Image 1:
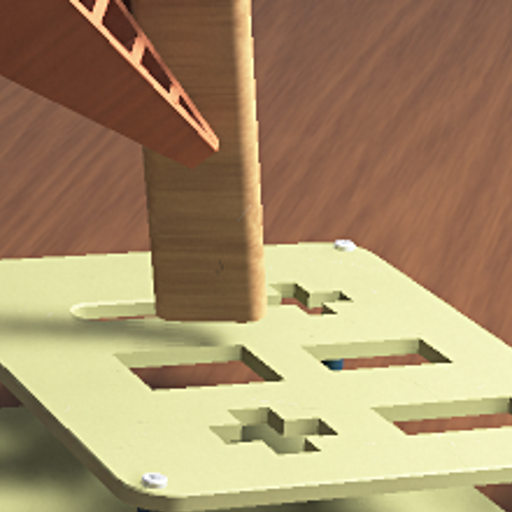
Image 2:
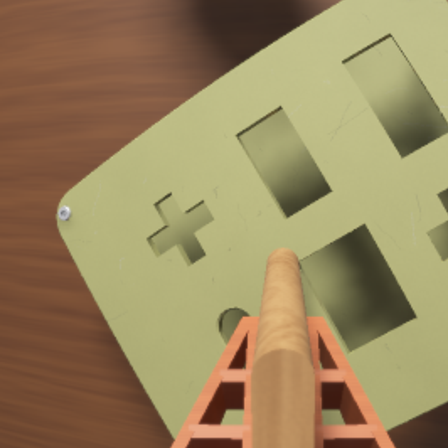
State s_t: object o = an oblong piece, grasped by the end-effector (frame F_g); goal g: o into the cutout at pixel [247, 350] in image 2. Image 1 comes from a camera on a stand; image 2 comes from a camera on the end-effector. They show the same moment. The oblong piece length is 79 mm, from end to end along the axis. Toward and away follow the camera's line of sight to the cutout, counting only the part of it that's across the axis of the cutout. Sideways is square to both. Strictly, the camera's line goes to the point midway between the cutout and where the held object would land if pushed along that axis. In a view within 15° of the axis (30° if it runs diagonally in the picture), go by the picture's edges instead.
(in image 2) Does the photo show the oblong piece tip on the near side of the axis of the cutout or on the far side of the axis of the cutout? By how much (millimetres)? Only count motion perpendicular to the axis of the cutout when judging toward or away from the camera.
19.0 mm to the near side
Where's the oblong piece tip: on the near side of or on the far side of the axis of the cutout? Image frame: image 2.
Near side
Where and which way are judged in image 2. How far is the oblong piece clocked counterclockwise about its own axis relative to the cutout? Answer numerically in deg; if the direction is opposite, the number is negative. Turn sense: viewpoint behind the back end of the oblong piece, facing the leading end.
-31
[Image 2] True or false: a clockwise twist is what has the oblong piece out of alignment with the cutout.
True
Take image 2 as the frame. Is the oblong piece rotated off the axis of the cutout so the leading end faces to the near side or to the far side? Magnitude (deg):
9° to the far side
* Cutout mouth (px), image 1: [130, 309]
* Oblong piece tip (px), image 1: [211, 311]
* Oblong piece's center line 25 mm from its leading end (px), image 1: [203, 202]
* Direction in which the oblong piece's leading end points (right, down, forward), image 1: [0.08, 0.80, 0.59]
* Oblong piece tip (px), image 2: [282, 290]
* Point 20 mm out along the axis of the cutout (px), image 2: [223, 367]
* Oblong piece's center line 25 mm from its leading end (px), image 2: [282, 317]
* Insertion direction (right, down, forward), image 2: [0.25, -0.20, 0.95]
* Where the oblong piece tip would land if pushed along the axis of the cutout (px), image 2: [287, 288]
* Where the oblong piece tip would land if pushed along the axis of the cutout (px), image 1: [208, 336]
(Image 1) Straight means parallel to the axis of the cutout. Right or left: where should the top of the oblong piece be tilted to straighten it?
right
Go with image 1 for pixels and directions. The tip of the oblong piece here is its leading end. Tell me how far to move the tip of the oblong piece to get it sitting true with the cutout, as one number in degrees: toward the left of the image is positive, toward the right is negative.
8°
